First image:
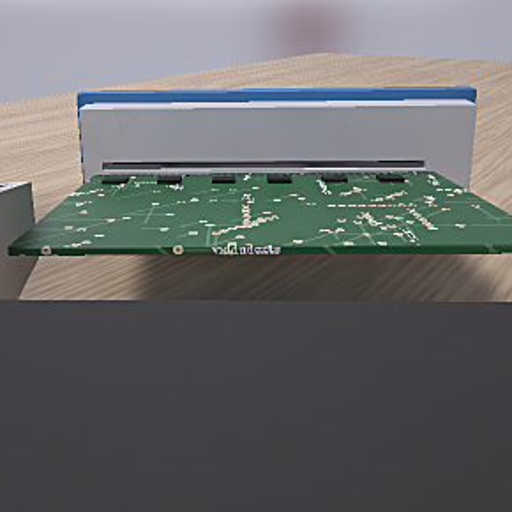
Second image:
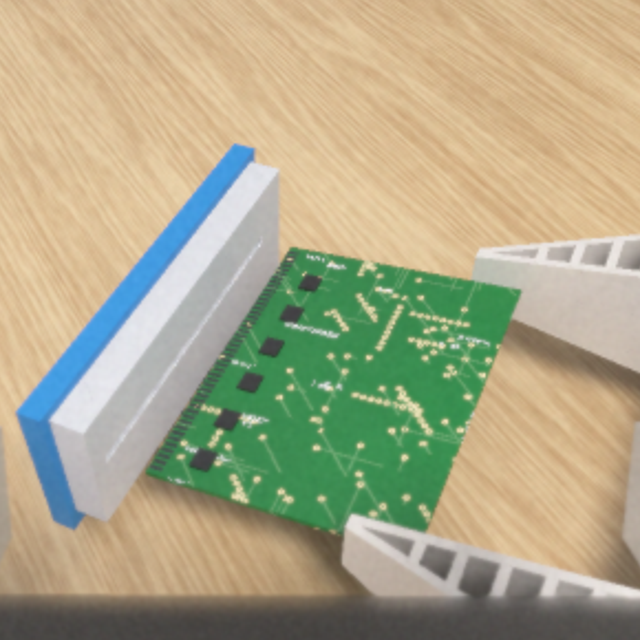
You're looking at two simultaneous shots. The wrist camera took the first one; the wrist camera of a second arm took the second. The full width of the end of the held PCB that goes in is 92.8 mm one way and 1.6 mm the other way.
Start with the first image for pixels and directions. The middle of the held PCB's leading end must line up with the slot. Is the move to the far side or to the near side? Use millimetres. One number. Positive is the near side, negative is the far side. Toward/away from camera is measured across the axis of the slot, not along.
0.1

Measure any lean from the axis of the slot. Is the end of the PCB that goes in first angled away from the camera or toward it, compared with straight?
away

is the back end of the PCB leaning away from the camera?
no

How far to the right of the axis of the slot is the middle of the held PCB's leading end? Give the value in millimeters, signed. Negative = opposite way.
-0.1

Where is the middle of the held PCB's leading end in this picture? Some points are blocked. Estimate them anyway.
(262, 175)

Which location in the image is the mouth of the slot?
(262, 165)

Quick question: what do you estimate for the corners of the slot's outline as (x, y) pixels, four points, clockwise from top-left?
(109, 163), (418, 161), (417, 167), (110, 169)

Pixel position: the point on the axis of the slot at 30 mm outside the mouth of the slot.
(265, 197)

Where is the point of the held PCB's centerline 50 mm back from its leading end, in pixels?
(274, 221)

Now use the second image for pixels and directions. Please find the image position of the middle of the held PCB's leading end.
(225, 349)

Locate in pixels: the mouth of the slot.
(192, 338)

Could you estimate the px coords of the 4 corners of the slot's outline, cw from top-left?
(259, 240), (259, 245), (111, 455), (110, 450)

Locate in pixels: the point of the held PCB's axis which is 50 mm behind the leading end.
(398, 391)

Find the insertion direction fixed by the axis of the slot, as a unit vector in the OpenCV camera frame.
[-0.89, -0.32, 0.32]

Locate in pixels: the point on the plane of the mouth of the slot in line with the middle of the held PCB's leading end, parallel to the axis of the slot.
(192, 338)

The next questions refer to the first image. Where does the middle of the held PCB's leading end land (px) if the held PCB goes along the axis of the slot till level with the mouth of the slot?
(261, 165)
